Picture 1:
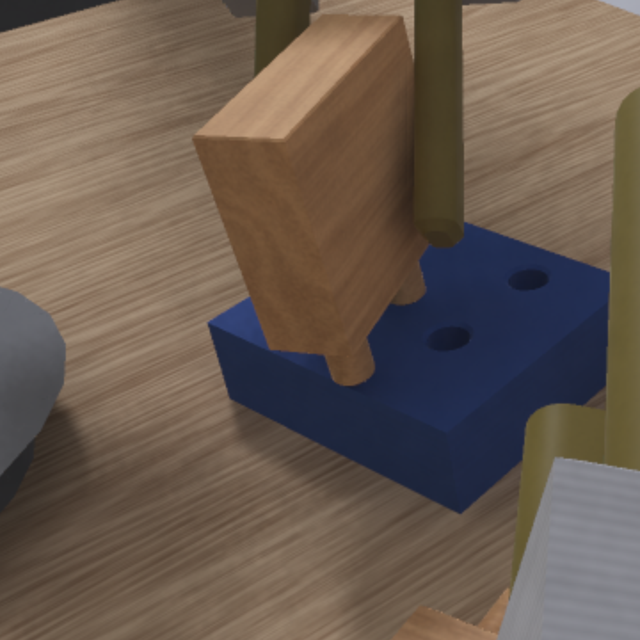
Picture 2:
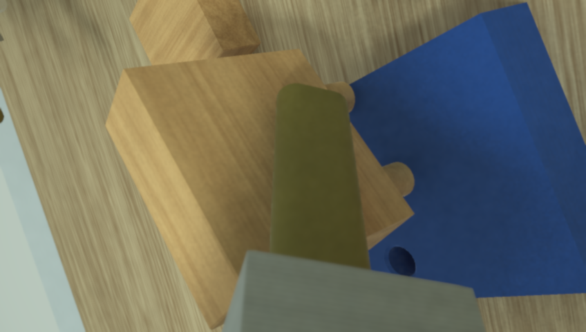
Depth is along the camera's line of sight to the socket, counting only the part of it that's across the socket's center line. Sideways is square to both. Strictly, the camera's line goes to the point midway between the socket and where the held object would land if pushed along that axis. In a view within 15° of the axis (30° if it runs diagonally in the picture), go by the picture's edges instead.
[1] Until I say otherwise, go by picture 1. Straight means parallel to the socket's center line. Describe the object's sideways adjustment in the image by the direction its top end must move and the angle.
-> Right, 4°

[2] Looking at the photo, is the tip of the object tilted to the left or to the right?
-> To the right.

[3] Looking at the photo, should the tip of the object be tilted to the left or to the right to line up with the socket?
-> To the left.

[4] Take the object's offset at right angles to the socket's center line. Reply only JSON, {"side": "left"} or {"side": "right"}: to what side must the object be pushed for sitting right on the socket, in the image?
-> {"side": "right"}

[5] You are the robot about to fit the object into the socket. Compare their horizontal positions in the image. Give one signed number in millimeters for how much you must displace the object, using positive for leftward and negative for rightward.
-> -22.6 mm

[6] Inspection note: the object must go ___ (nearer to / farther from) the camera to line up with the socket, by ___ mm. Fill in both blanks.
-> Farther from, 7.0 mm

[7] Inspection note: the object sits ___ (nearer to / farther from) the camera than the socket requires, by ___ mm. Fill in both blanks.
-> Nearer to, 7.0 mm

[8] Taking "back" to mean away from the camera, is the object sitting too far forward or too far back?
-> too far forward

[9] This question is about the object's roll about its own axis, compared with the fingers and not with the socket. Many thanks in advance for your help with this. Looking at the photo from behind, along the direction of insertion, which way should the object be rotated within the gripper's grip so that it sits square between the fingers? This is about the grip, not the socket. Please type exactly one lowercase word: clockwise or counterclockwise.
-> counterclockwise

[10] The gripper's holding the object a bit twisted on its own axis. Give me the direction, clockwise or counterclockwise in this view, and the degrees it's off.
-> Clockwise, 15°

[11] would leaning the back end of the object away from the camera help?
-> yes

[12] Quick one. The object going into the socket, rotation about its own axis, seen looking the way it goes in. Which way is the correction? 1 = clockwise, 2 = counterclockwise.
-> 1

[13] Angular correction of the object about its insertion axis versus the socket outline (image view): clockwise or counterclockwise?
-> clockwise

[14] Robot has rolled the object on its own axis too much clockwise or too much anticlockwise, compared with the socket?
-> anticlockwise
